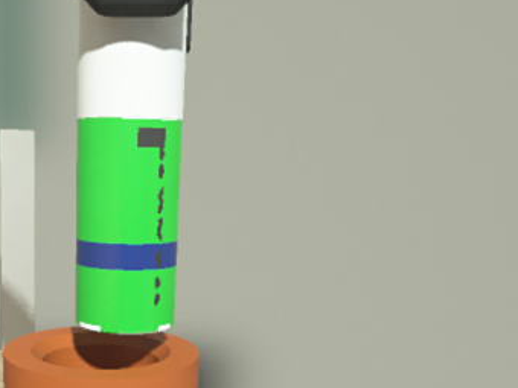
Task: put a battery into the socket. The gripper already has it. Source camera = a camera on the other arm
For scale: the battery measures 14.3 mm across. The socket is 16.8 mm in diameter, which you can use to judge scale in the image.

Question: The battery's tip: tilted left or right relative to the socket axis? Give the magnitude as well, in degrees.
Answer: Left, 1°
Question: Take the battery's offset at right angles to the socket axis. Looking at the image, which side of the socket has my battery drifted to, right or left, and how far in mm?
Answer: Right, 3.4 mm
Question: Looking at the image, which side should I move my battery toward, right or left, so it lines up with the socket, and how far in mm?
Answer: Left, 3.4 mm
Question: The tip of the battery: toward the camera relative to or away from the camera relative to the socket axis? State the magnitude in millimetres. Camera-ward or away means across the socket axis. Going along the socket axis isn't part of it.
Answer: Away, 2.1 mm
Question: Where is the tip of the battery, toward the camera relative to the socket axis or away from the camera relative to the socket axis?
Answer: Away
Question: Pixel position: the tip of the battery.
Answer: [124, 324]
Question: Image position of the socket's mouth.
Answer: [100, 349]
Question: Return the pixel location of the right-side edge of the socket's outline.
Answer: [159, 349]
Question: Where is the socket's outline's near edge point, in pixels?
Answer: [99, 366]
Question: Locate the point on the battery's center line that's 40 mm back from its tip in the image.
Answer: [131, 27]
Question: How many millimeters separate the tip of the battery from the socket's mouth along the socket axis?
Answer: 3.2 mm
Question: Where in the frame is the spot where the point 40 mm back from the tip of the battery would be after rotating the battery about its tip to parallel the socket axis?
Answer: [129, 26]
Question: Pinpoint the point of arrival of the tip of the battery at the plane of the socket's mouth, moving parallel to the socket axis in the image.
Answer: [124, 345]
